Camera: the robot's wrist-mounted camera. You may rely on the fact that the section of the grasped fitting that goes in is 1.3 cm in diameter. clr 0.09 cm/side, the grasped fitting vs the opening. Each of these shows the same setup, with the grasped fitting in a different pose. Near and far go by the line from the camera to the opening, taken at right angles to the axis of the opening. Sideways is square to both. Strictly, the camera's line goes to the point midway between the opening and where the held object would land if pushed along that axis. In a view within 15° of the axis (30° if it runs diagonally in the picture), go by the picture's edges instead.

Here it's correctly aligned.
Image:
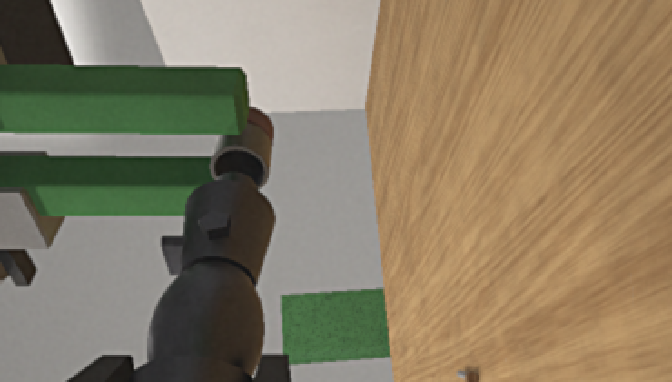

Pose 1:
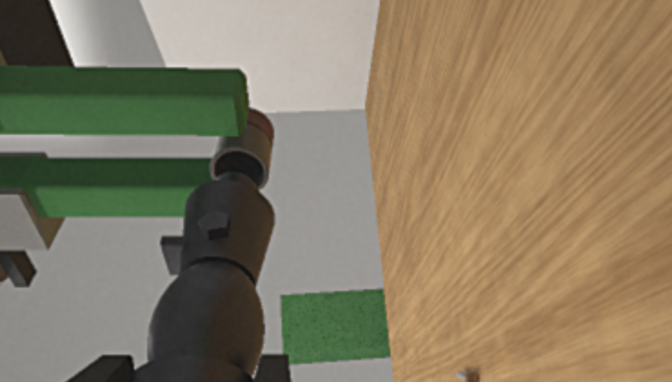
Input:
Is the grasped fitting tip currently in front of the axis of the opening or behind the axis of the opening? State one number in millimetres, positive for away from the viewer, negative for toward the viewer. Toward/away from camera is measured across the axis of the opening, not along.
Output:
-0.1
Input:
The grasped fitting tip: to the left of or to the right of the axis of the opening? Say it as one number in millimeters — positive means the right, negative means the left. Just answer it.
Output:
-0.1
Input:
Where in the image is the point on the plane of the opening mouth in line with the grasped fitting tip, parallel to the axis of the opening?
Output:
(239, 172)

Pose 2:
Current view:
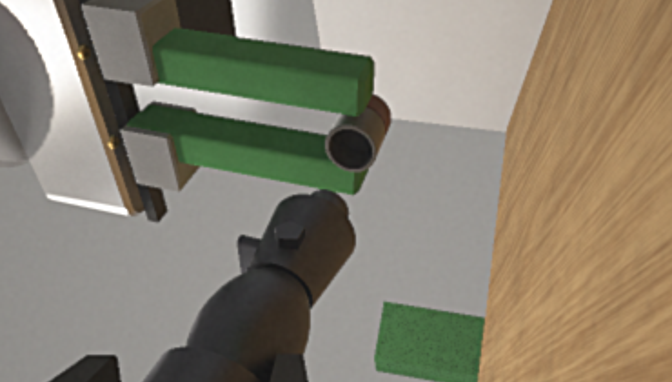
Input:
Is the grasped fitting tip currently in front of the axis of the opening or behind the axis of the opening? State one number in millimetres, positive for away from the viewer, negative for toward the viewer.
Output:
0.6
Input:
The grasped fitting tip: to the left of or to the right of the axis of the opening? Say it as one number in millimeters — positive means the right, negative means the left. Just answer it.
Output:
1.8
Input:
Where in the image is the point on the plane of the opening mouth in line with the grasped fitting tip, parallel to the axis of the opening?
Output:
(354, 153)

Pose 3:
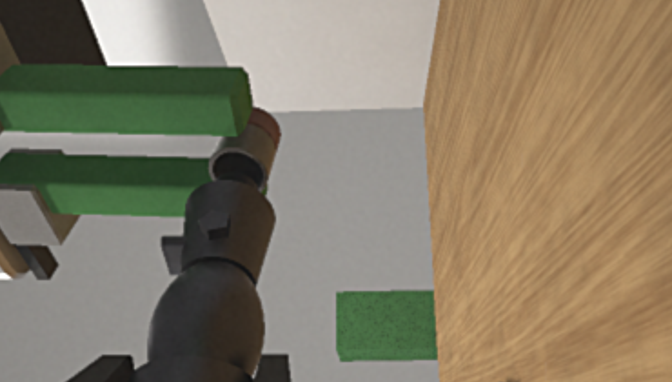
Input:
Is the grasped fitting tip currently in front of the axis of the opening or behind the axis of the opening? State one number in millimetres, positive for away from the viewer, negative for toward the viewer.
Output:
1.9
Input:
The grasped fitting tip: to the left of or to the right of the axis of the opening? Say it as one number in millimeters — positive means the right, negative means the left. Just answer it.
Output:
1.0
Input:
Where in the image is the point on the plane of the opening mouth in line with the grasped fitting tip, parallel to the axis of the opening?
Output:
(239, 179)

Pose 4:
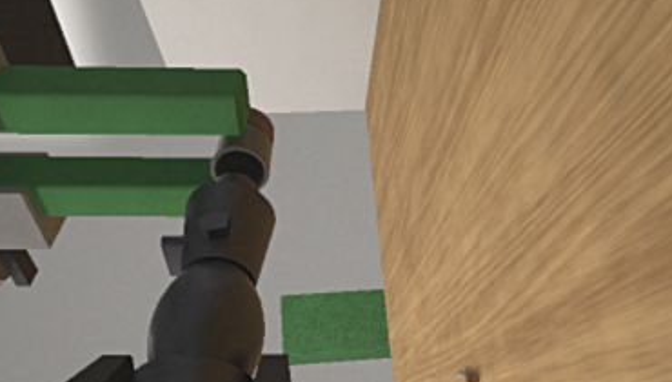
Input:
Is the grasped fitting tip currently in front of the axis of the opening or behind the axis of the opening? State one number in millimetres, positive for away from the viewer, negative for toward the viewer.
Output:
-0.4
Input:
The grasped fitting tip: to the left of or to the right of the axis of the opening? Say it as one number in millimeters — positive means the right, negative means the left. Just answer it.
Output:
-0.1
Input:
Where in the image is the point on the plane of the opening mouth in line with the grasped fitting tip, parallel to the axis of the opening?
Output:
(239, 170)

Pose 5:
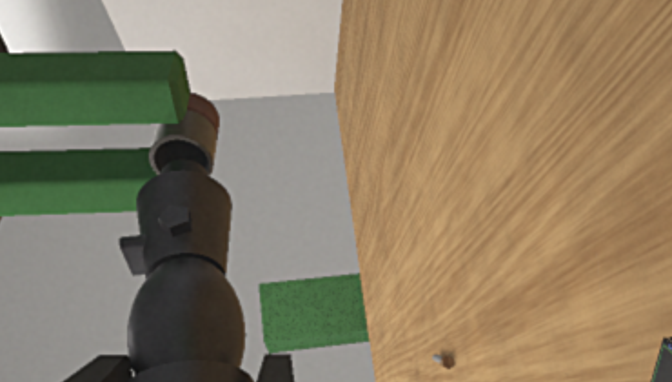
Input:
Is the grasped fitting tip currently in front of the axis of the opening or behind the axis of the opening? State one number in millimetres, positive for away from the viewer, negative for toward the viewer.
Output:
1.1
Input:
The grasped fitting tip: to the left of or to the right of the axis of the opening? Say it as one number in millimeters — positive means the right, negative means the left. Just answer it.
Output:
1.5
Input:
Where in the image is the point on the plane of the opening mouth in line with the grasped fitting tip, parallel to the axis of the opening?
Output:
(186, 166)

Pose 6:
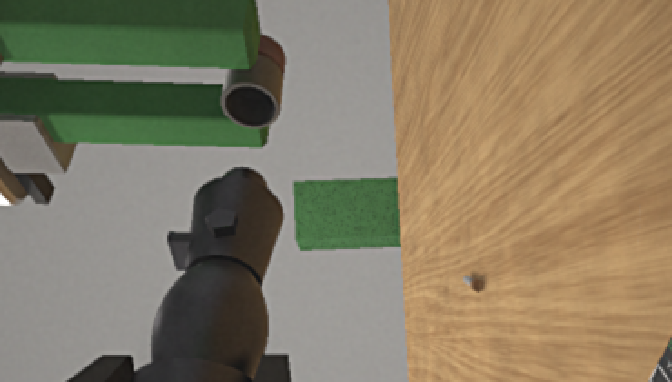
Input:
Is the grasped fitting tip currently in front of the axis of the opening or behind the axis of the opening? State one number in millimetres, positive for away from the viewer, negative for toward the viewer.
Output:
6.7
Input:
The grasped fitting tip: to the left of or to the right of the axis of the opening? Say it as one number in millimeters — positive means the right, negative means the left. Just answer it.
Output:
1.8
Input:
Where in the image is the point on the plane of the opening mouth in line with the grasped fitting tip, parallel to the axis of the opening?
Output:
(254, 125)

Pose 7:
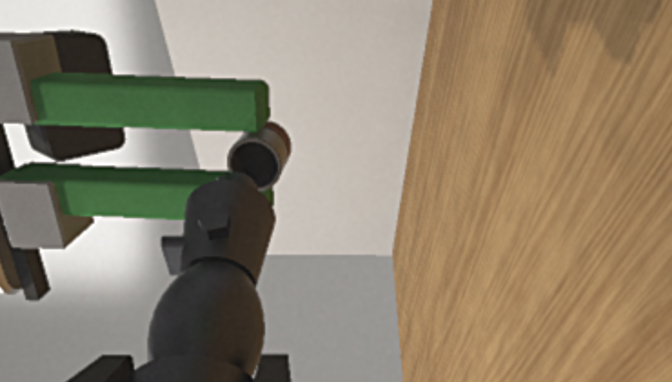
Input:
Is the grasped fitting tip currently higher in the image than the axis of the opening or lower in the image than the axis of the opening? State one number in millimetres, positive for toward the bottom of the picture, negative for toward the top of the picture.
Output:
1.6
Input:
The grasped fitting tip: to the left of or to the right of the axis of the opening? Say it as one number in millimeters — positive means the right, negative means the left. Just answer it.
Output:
-1.9
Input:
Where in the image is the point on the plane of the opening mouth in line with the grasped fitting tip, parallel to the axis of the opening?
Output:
(248, 170)
